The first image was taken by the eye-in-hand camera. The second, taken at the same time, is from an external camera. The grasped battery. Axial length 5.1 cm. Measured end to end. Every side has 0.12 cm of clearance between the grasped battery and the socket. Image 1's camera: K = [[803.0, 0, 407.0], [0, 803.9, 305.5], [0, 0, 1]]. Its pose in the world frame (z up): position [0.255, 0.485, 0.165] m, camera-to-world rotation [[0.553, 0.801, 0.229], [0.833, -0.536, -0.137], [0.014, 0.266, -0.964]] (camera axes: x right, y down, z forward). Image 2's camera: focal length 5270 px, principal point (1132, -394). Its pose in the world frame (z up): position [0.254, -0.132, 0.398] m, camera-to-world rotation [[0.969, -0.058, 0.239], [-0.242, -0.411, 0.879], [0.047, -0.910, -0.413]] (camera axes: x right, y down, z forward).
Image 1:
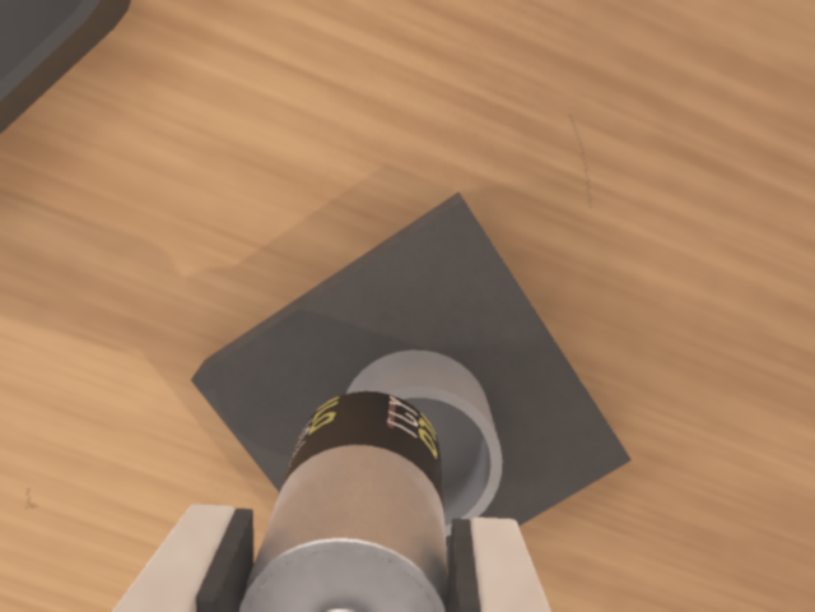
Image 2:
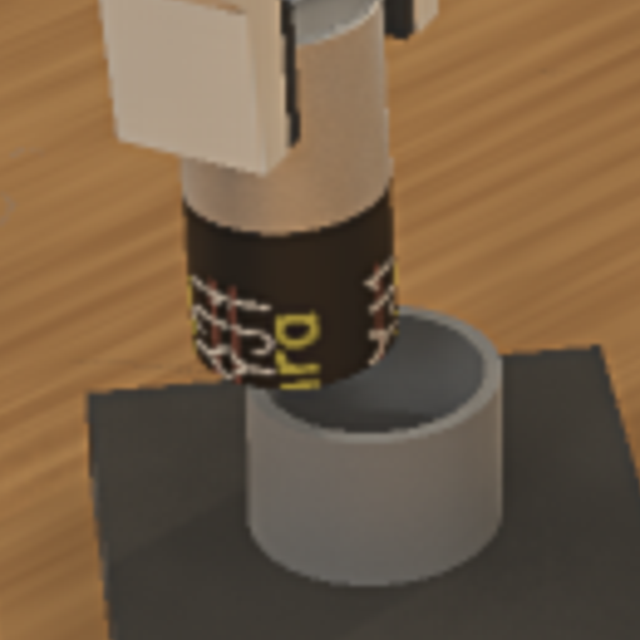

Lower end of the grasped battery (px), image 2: (295, 334)
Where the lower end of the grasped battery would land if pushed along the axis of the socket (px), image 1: (370, 436)
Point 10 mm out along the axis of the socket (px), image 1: (419, 491)
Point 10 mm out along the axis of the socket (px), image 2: (373, 305)
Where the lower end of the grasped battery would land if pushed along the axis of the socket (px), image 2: (297, 396)
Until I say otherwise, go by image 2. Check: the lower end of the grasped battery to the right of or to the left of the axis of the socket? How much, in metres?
0.010 m left
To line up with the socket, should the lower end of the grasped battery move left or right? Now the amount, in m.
0.010 m right
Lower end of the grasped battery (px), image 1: (368, 458)
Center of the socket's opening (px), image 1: (417, 466)
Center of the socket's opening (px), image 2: (374, 372)
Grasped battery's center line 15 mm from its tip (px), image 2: (289, 234)
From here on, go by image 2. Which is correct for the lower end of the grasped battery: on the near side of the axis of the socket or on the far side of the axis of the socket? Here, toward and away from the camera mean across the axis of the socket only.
Near side
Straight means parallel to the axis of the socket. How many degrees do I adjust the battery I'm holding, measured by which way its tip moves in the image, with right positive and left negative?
-2°
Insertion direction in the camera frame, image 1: [-0.01, -0.27, 0.96]
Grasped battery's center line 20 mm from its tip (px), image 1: (360, 513)
